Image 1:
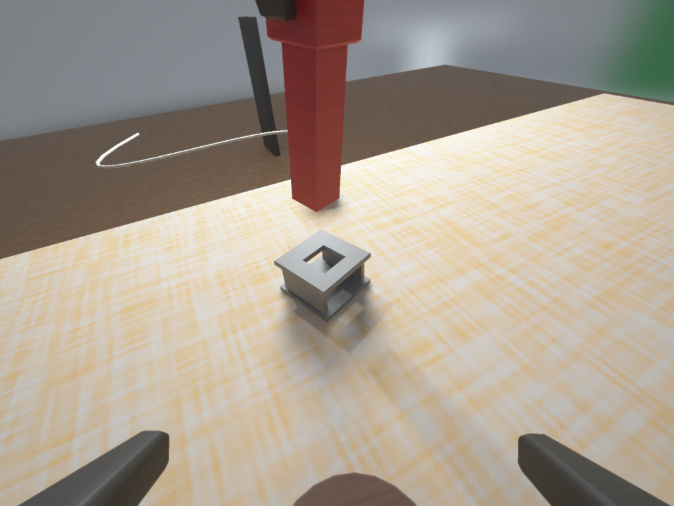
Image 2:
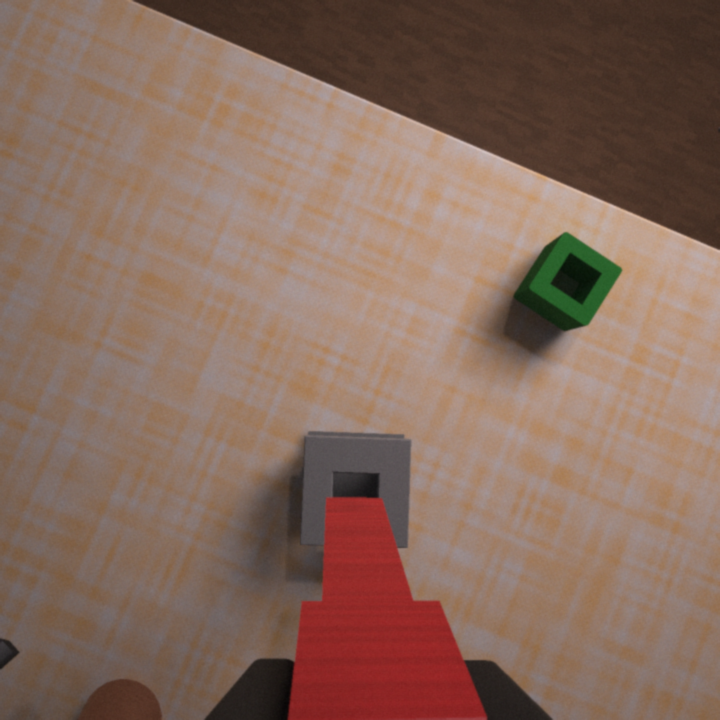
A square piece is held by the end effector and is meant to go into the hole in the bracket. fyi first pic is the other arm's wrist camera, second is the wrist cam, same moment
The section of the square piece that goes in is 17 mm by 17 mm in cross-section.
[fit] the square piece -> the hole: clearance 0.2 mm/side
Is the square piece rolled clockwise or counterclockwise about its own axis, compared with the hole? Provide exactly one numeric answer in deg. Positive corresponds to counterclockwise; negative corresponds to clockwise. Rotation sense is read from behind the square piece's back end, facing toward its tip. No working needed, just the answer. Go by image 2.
1
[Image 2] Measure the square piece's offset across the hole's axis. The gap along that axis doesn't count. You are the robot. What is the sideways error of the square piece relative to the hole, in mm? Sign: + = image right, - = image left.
-1.5 mm
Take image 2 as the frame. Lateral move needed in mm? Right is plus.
1.5 mm
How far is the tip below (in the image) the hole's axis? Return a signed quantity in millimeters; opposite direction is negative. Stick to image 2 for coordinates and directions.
0.1
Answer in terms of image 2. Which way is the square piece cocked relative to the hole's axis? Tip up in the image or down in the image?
Up
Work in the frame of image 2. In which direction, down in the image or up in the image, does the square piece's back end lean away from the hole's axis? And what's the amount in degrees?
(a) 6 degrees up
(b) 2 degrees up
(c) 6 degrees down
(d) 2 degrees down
c
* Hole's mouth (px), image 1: [324, 258]
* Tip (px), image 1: [315, 198]
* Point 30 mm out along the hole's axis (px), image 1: [319, 216]
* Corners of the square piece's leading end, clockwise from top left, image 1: [292, 198], [315, 186], [339, 198], [316, 212]
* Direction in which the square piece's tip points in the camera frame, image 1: [-0.04, 0.73, 0.68]
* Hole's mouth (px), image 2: [354, 496]
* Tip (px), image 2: [353, 525]
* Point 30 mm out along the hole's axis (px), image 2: [357, 515]
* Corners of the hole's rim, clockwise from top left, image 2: [333, 473], [378, 474], [376, 520], [331, 519]
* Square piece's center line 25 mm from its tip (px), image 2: [357, 561]
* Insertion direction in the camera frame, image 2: [-0.04, 0.06, 1.00]
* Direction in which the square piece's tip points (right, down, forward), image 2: [-0.05, -0.04, 1.00]
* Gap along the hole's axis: 41.5 mm
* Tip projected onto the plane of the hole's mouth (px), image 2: [350, 497]
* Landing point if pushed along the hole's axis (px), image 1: [322, 259]
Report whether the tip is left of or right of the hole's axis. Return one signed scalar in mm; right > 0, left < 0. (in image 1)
-1.0
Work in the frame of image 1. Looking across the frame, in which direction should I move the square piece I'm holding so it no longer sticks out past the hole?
To the right.
